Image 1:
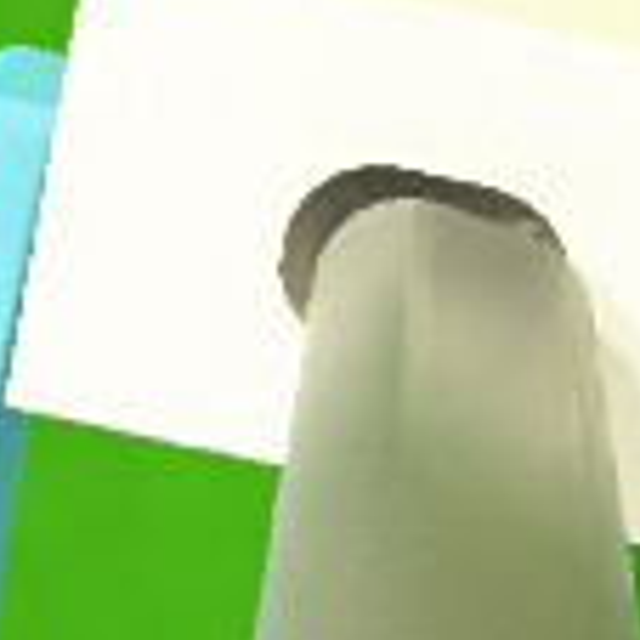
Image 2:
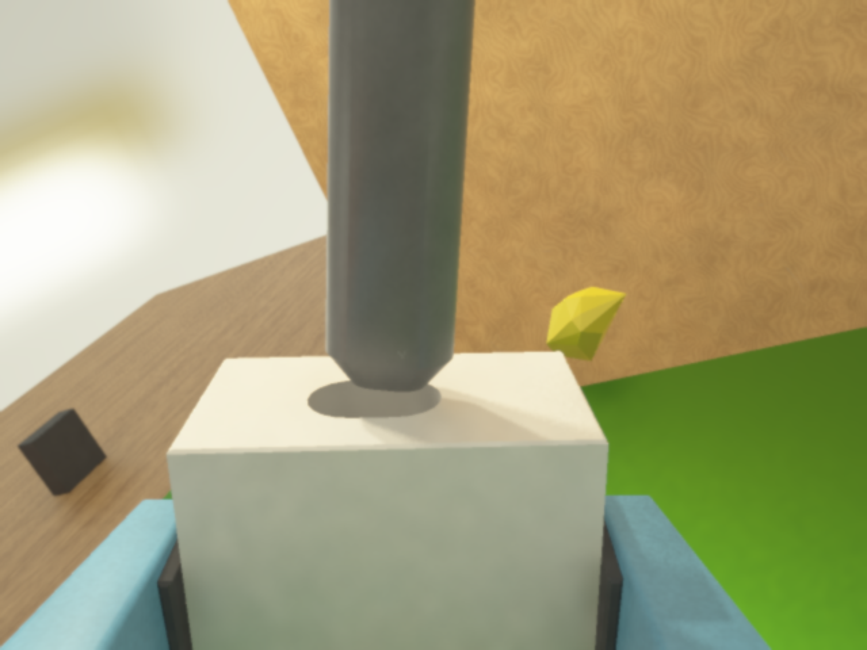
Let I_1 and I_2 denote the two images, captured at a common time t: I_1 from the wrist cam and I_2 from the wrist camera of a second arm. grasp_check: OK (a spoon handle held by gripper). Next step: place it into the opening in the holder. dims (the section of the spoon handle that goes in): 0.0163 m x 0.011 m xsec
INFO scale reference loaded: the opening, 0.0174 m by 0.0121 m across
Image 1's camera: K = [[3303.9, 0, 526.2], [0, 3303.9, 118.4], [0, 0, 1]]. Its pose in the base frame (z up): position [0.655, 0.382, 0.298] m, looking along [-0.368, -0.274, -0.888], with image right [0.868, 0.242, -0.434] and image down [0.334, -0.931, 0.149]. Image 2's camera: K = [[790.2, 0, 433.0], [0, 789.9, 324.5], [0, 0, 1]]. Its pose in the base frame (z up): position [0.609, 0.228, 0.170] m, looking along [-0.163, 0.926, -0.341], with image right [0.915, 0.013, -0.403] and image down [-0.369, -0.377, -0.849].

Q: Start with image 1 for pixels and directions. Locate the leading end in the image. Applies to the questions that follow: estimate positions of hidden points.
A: (453, 290)

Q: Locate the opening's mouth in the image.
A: (424, 274)

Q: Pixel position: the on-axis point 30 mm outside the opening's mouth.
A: (378, 429)

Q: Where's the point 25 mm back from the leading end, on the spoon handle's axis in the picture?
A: (453, 417)

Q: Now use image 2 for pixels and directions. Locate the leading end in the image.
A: (388, 381)

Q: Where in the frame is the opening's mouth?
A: (374, 397)

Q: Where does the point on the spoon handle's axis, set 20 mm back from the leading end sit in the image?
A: (394, 227)

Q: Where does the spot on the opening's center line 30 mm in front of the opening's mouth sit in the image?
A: (365, 163)

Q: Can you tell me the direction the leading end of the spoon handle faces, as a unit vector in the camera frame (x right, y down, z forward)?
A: [-0.05, 0.95, 0.30]

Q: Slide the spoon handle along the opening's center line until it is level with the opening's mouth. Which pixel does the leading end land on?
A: (389, 397)

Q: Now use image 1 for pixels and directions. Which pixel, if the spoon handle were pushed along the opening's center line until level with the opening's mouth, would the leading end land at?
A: (456, 280)

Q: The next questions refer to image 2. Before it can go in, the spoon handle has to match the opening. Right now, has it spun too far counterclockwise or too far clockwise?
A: clockwise

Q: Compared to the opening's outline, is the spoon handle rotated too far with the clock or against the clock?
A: with

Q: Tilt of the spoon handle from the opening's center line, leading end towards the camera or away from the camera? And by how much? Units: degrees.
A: 1° towards

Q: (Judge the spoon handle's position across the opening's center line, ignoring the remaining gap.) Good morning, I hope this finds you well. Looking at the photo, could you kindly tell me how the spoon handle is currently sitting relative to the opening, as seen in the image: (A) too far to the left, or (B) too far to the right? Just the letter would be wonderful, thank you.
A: B

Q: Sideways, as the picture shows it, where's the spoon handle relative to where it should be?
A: Too far right
